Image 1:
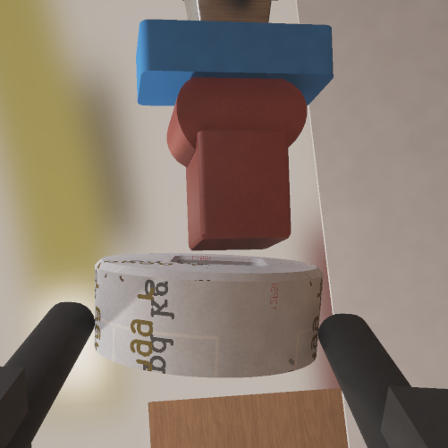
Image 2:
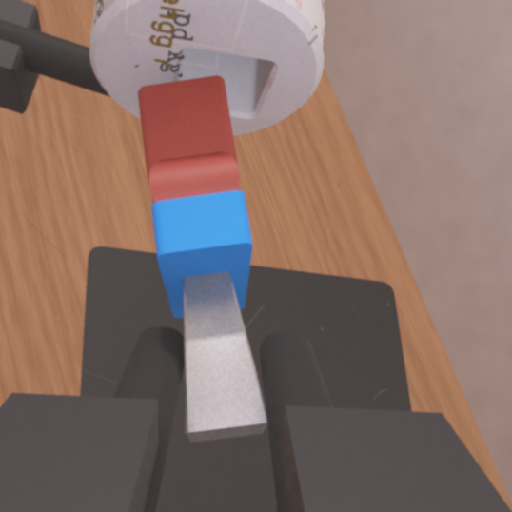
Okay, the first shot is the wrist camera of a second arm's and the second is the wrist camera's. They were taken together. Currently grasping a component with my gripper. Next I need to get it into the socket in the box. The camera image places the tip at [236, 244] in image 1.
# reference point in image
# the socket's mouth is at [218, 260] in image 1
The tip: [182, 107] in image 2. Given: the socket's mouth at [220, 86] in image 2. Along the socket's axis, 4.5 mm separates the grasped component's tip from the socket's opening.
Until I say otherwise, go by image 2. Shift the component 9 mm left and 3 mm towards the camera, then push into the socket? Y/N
No. That move goes the wrong way. Tilt the component's tail end 11° left and 3° away from the camera, pivoting on its tip. Roll it 11° clockwise, as seen from its tail end. Shift the component 9 mm right and 3 mm towards the camera. Then slide it straight in.
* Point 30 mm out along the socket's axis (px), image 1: [224, 134]
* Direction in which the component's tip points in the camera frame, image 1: [0.03, 1.00, 0.00]
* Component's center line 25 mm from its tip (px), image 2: [195, 199]
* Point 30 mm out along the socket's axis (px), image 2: [211, 202]
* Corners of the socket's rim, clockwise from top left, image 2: [183, 49], [275, 64], [252, 117], [172, 105]
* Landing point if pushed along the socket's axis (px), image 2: [184, 90]
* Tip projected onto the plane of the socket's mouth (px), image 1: [235, 263]

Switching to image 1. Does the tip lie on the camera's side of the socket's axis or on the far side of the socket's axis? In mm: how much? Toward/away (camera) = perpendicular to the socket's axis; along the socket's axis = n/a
8 mm to the camera's side

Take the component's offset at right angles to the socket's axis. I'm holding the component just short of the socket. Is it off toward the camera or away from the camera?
It's off toward the camera.
